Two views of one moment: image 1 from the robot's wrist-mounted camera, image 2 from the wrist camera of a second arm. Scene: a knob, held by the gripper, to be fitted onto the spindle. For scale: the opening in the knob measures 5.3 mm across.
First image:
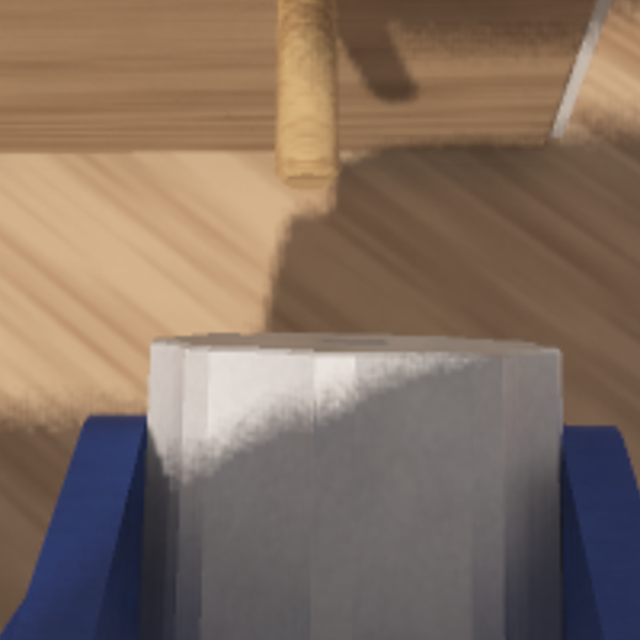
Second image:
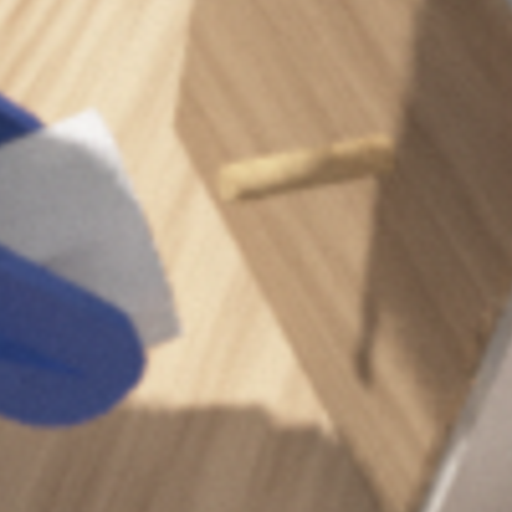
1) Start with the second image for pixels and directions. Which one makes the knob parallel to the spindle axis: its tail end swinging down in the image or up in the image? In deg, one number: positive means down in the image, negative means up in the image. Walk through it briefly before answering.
Leading end at (139, 223)
10 mm back along its center line: (63, 253)
If it were straight, that would be at (62, 238)
The difference has a component of 14.6 px down in the image
At about 8.13 px/mm, that's 14.6 / 8.13 = 1.8 mm
Its tail end leans asin(1.8 / 10) = 10° that way, so its leading end points up in the image
Final answer: -10

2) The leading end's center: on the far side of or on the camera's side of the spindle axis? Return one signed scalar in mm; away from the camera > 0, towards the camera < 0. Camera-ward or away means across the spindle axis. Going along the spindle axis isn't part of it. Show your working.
The second image: leading end at (139, 223), spindle at (224, 186)
The first image: leading end at (355, 341), spindle at (307, 181)
Let g be the gap along the axis, d the offset away from the second image's camera, and s the offset downward in the second image
s ≈ 2.4 mm
In the second image it looks 10.9 mm out along the axis: 0.93 g + 0.36 d = 10.9
In the first image it looks 3.6 mm across the axis (right is positive): -0.66 d + 0.75 s = 3.6
Solving: g = 12.8 mm, d = -2.7 mm
Final answer: -2.7

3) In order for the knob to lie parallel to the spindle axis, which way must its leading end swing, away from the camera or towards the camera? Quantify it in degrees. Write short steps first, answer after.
If it were straight, the knob would be seen about 72° from end-on
It's seen about 86° from end-on
Its tail end leans 86 - 72 = 14° away from the camera, so its leading end points towards the camera
Final answer: Away, 14°
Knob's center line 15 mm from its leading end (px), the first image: (352, 557)
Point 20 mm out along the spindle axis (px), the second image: (74, 216)
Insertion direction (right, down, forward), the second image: [0.96, -0.21, 0.17]
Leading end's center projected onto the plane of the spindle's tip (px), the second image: (235, 203)
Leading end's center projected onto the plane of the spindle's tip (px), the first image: (352, 180)

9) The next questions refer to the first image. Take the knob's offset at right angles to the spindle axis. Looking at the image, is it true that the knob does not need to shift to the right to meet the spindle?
Yes

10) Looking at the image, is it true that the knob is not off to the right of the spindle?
No
